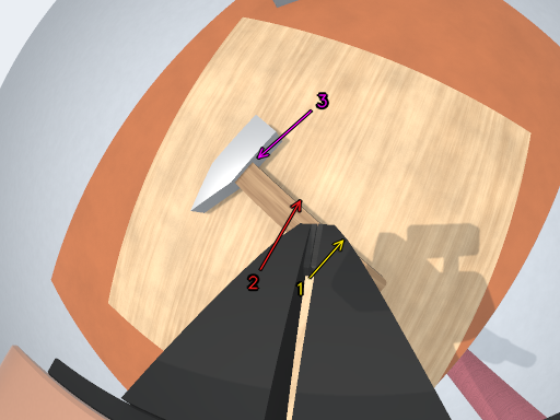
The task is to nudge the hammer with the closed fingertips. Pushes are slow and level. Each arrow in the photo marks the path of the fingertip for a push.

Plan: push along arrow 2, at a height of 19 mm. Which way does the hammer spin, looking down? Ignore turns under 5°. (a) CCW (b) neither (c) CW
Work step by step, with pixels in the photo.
The push goes from (260, 269) to (299, 201).
In the photo, it goes mostly up.
The center of mass is at (244, 167).
The push's line passes right of the center of mass.
Pushing up, right of the center of mass, turns it counterclockwise.
Answer: a
